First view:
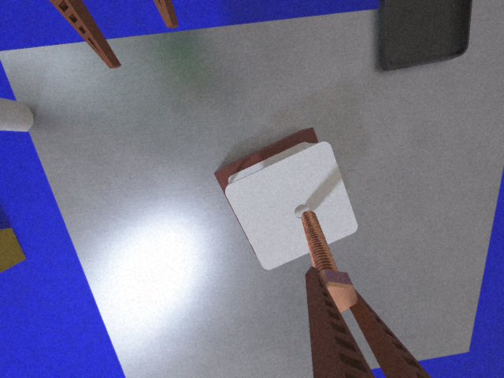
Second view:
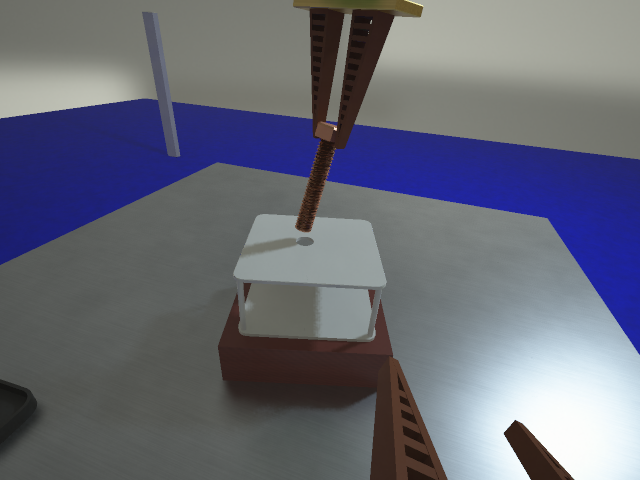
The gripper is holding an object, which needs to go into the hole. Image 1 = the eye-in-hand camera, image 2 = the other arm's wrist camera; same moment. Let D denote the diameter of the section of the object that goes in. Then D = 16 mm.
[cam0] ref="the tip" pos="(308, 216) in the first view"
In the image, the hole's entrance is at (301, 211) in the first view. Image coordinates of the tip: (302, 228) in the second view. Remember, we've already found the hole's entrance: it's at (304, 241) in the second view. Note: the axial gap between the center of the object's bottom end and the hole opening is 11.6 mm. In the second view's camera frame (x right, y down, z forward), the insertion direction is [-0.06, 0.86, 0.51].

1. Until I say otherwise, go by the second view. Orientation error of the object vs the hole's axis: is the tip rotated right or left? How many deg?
Left, 13°
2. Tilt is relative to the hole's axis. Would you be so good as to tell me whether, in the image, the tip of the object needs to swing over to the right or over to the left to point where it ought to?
It needs to swing 13° over to the right.
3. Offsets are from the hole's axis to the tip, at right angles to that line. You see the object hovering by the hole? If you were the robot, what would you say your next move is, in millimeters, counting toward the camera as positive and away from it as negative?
+3 mm
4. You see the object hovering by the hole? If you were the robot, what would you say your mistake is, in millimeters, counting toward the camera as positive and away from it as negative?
-3 mm
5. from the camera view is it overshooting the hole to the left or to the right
to the left
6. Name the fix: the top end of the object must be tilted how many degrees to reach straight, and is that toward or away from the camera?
6 degrees toward the camera
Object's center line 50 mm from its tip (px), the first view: (319, 249)
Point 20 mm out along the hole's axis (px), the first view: (308, 218)
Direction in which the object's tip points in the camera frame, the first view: [0.10, -0.41, 0.91]
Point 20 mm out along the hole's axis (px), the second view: (305, 222)
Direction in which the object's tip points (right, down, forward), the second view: [-0.28, 0.87, 0.40]
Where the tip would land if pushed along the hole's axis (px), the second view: (302, 239)
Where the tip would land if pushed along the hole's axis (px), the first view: (304, 212)
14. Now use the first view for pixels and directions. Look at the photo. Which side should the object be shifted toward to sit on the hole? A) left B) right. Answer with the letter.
A
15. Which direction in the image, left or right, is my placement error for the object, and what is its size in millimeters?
Right, 3 mm
